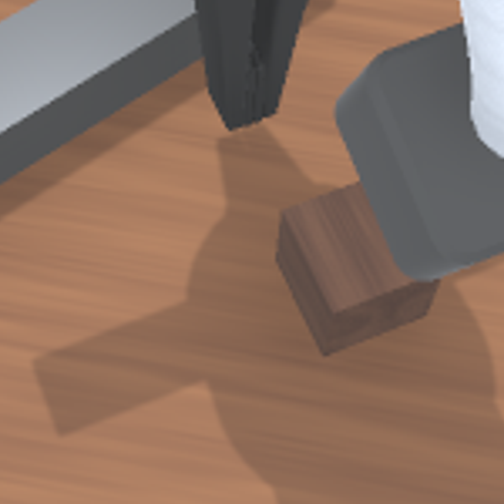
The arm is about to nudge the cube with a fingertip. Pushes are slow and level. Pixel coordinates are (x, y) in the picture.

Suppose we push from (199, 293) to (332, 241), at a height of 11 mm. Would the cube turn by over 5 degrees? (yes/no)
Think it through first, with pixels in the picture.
In the picture, it goes mostly right.
The center of mass is at (355, 264). Projected to the push's height, it's at (354, 269).
The push's line passes above the center of mass.
Pushing right, above the center of mass, turns it clockwise.
Answer: yes
